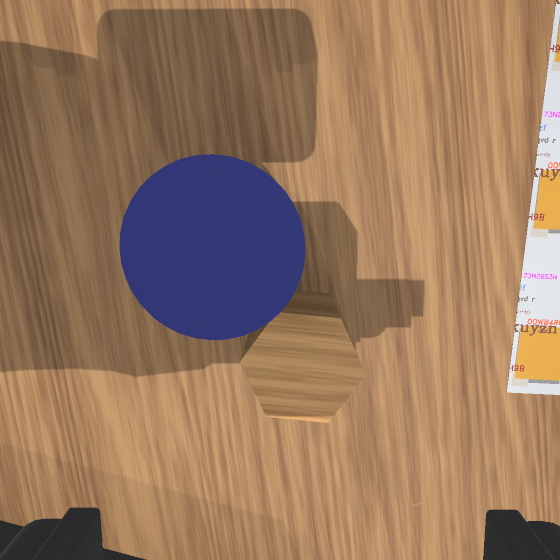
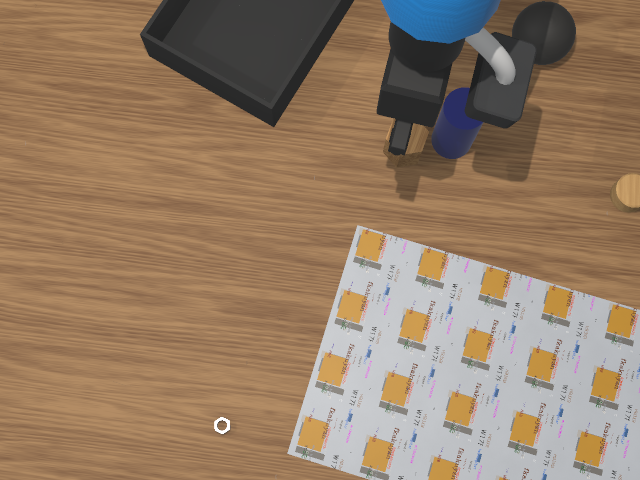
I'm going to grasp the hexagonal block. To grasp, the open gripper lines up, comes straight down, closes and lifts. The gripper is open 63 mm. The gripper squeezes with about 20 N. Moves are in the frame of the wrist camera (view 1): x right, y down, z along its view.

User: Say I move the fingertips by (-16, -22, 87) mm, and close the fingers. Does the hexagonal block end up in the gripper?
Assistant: No.

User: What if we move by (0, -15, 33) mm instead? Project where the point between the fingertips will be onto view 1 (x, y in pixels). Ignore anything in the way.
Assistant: (288, 408)

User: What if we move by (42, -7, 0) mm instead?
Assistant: (545, 508)

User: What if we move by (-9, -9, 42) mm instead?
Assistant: (252, 421)

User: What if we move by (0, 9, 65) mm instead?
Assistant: (286, 460)

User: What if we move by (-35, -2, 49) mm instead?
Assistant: (156, 438)
